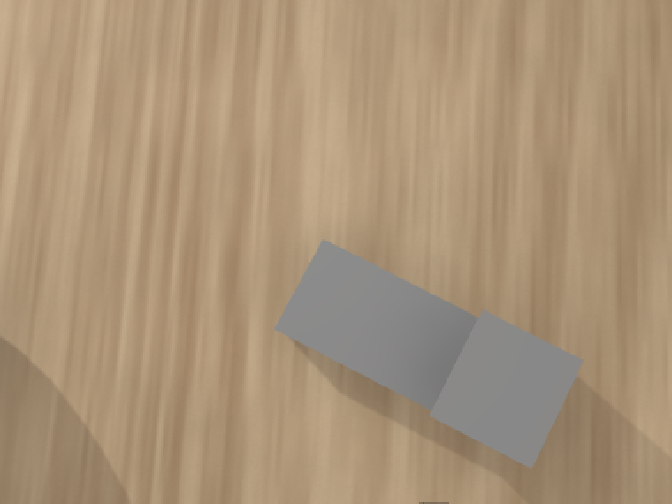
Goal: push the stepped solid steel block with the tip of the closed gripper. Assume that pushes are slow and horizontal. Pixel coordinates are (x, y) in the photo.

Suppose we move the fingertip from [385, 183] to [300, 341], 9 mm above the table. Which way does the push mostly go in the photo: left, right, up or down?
down

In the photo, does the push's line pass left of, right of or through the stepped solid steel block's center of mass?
Left of it

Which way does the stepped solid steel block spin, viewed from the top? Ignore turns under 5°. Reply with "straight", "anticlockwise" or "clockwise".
anticlockwise
